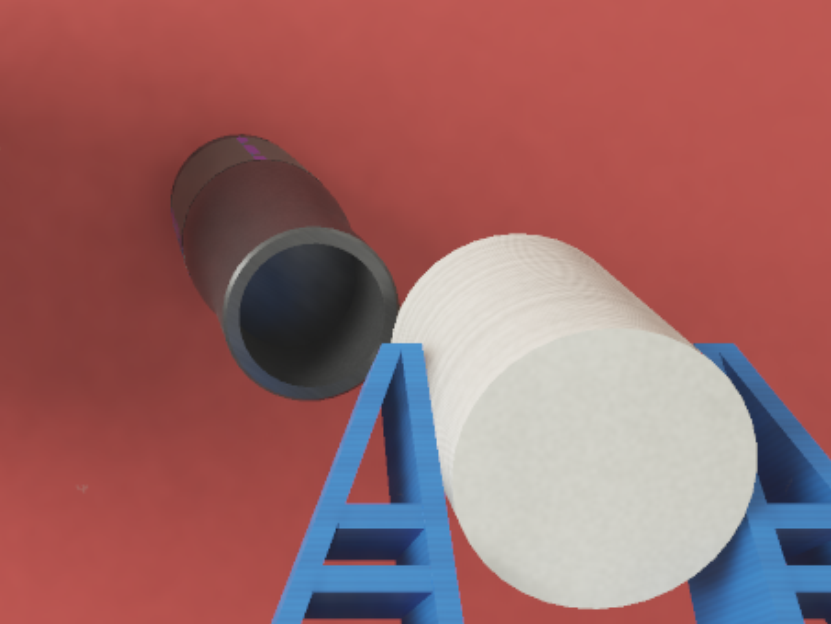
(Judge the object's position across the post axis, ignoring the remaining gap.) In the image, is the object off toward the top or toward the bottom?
Bottom
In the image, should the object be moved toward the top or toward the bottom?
Top
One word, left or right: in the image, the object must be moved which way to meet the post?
left
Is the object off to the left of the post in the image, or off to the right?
It's off to the right.
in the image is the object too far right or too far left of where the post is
too far right
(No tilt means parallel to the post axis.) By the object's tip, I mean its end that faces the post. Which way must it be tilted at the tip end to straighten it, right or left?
left
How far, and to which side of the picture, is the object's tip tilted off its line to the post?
3° to the right
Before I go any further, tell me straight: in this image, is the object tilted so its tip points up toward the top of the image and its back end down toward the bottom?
Yes
